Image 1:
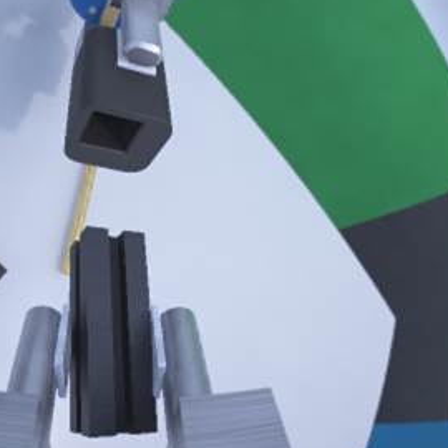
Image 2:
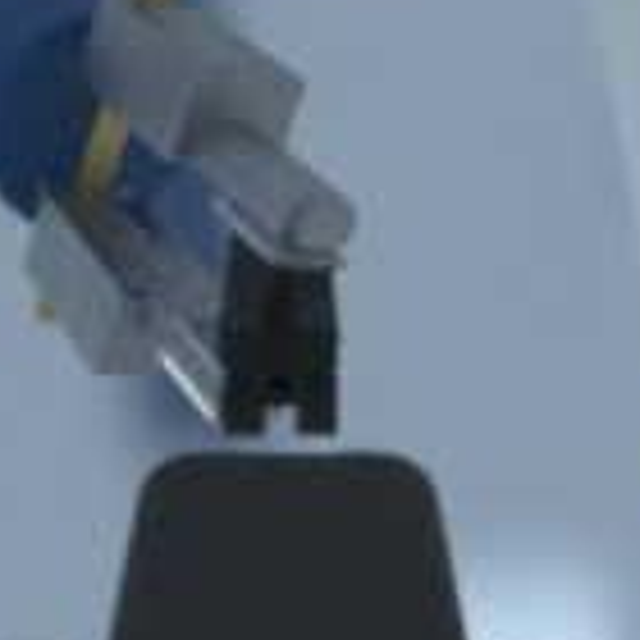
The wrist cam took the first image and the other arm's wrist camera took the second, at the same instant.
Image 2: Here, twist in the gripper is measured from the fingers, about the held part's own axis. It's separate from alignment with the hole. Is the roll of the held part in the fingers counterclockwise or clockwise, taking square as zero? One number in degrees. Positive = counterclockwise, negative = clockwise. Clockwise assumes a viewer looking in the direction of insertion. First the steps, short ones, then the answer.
Across its tip, its midline runs from [219, 385] to [339, 383]
Square in the fingers, that would run from [222, 366] to [335, 402]
So it's rolled about 20° clockwise
Final answer: -20
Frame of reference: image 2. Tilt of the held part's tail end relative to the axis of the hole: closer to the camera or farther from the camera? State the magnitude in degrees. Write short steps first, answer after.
Tip at [279, 384]
50 mm back along its center line: [281, 280]
If it were straight, that would be at [280, 269]
The difference has a component of 10.8 px farther from the camera
At about 4.4 px/mm, that's 10.8 / 4.4 = 2.5 mm
Its tail end leans asin(2.5 / 50) = 3° that way, so its tip points closer to the camera
Final answer: Farther, 3 degrees
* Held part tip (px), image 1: [105, 240]
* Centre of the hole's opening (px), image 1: [110, 134]
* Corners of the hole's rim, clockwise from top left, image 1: [93, 112], [143, 124], [124, 153], [78, 143]
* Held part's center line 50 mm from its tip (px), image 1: [110, 389]
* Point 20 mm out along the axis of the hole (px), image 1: [109, 176]
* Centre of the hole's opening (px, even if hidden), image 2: [253, 546]
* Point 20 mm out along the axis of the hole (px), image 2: [257, 464]
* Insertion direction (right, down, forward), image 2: [0.00, 0.34, -0.94]
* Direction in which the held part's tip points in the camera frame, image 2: [0.00, 0.30, -0.96]
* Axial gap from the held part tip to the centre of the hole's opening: 44.4 mm
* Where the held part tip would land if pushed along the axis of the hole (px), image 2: [276, 546]
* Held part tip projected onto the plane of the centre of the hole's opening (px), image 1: [107, 138]
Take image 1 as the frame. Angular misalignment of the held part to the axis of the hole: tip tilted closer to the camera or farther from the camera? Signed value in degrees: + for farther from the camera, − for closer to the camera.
-1
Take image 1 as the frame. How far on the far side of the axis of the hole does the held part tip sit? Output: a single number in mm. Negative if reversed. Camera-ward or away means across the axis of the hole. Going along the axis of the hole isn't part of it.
2.8
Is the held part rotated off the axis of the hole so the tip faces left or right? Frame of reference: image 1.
Left
